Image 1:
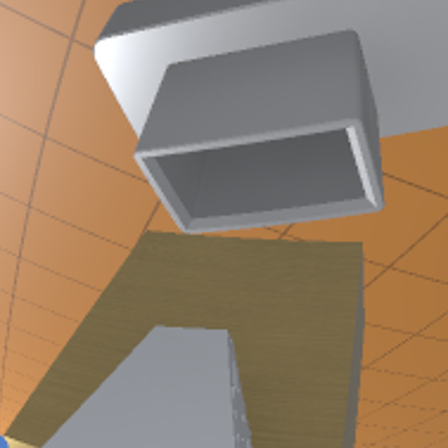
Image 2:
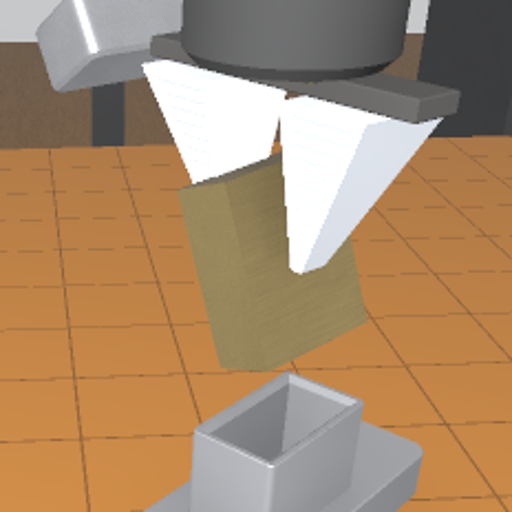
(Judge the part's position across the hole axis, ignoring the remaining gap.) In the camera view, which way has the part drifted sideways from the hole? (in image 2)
To the right
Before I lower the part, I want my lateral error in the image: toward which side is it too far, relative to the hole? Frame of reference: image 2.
The right.
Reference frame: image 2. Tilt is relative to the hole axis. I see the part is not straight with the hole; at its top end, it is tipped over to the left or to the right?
It is tipped to the left.
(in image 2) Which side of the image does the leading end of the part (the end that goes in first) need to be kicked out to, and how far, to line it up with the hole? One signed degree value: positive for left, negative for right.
18.0°
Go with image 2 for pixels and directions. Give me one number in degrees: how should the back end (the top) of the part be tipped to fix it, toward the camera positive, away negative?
+10.4°
